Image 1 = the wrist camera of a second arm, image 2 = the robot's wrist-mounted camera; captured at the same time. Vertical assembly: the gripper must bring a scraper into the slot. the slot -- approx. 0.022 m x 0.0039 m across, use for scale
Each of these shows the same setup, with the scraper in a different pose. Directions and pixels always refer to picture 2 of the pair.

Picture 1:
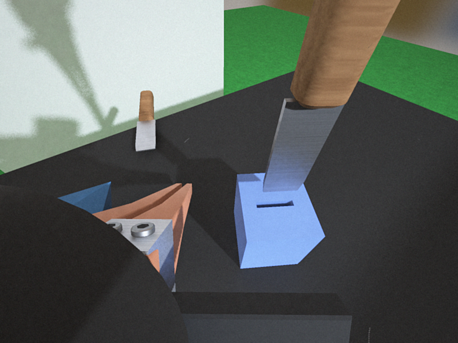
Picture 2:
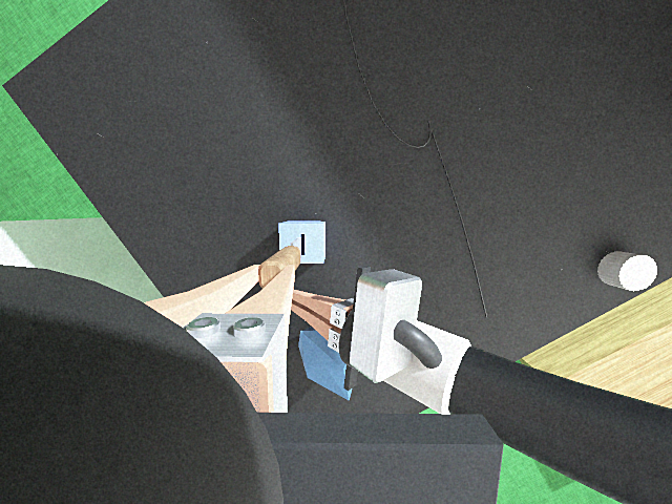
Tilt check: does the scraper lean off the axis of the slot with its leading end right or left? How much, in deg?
0.0°
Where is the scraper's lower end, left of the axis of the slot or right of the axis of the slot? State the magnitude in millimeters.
0.0 mm
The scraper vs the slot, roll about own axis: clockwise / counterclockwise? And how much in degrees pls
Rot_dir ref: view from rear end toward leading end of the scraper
0.0°
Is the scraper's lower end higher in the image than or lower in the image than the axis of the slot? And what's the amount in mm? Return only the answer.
0.0 mm
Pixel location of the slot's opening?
(302, 244)

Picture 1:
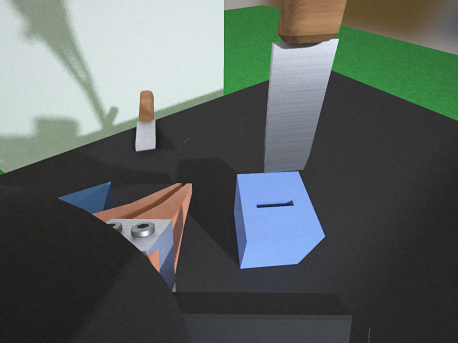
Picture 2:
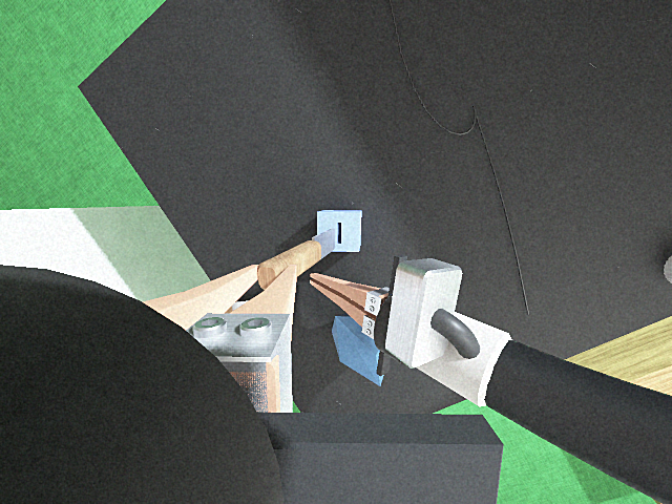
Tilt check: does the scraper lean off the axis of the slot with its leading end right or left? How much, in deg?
Right, 11.0°
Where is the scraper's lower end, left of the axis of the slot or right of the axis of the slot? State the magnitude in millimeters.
Left, 1.4 mm
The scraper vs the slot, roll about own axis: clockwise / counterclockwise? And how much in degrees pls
Counterclockwise, 0.5°
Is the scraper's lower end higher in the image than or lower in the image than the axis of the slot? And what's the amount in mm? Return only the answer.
Lower, 1.1 mm
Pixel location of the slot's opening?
(339, 233)

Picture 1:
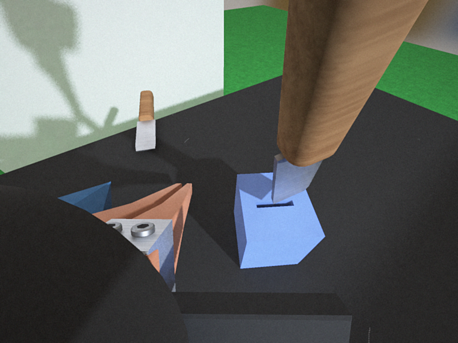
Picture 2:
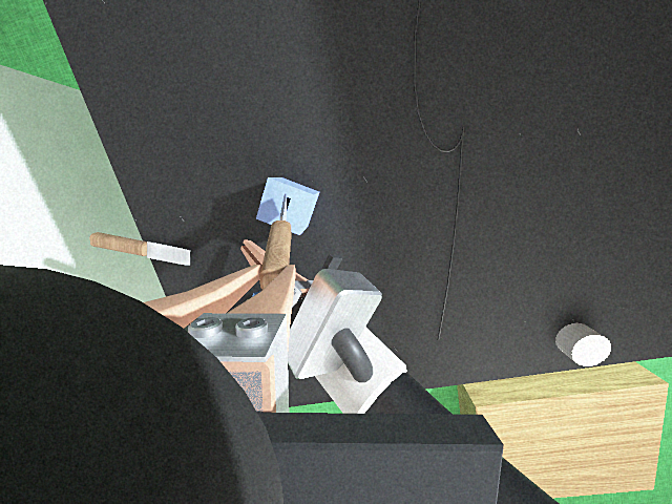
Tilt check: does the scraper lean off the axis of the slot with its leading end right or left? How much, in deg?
Left, 8.6°
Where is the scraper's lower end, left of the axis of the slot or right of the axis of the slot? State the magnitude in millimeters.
Right, 2.3 mm
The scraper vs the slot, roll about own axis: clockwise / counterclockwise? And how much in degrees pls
Counterclockwise, 15.6°
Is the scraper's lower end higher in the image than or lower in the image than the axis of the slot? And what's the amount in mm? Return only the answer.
Higher, 5.7 mm
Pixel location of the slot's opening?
(285, 208)

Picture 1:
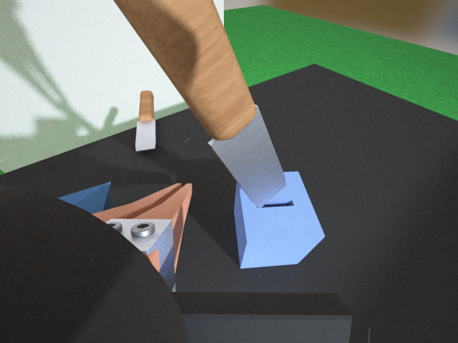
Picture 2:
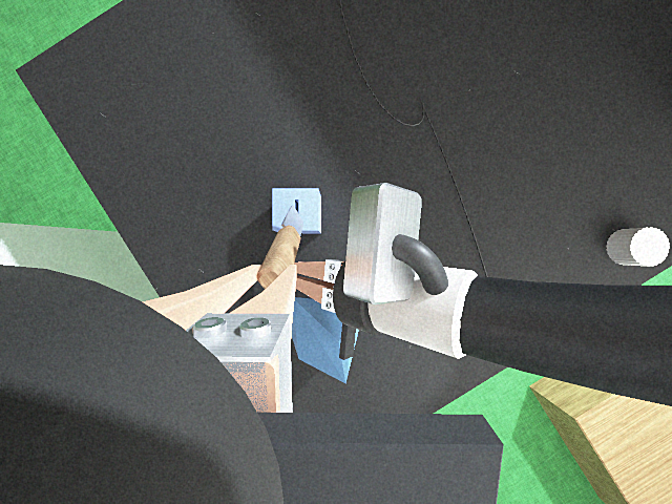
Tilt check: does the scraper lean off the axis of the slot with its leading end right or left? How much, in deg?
Left, 0.7°
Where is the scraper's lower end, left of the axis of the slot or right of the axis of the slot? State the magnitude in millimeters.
Right, 3.0 mm
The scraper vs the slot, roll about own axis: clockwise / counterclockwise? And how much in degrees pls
Counterclockwise, 28.6°
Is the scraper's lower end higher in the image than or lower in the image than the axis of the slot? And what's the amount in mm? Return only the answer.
Lower, 4.7 mm
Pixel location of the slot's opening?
(296, 210)
